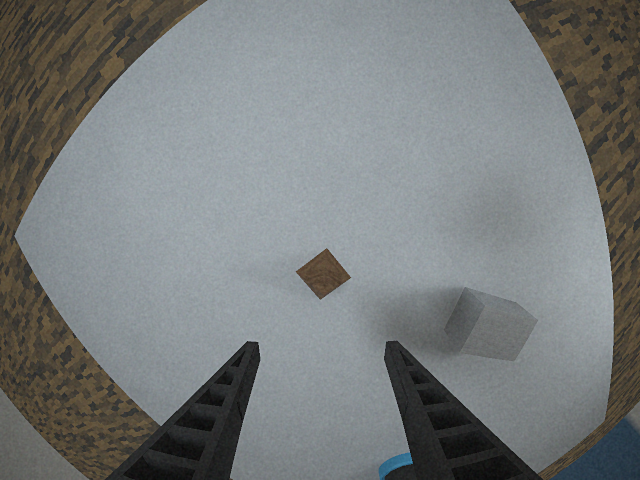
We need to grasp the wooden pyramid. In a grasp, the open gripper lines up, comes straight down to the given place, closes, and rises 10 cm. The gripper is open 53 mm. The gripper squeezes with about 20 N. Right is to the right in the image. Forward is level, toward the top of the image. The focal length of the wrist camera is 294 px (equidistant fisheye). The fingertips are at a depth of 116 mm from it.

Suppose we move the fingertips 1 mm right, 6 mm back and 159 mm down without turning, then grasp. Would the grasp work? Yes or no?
No

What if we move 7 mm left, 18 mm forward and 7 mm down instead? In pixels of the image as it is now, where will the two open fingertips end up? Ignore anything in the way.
(243, 306) and (370, 307)

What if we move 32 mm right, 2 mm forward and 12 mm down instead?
(334, 333) and (445, 327)

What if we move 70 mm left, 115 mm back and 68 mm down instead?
(208, 404) and (268, 410)

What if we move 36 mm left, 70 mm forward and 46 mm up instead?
(72, 203) and (274, 190)

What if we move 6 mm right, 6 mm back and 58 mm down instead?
(287, 302) and (374, 302)

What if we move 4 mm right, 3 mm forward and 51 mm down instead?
(282, 294) and (374, 293)

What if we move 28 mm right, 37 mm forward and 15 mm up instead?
(326, 285) and (477, 281)

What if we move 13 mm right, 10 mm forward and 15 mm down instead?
(292, 313) and (408, 311)
